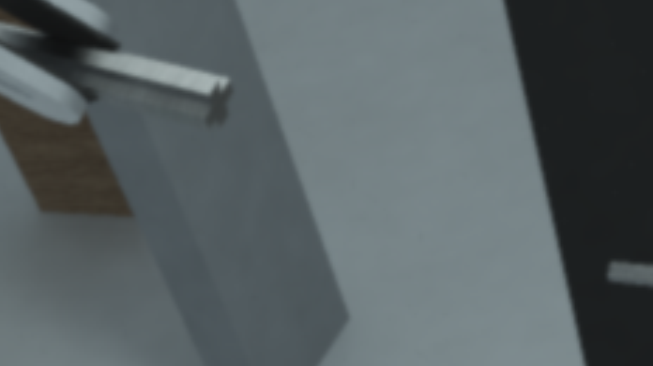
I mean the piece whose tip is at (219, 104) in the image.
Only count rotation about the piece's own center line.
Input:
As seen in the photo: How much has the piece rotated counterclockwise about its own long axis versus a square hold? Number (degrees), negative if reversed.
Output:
-17
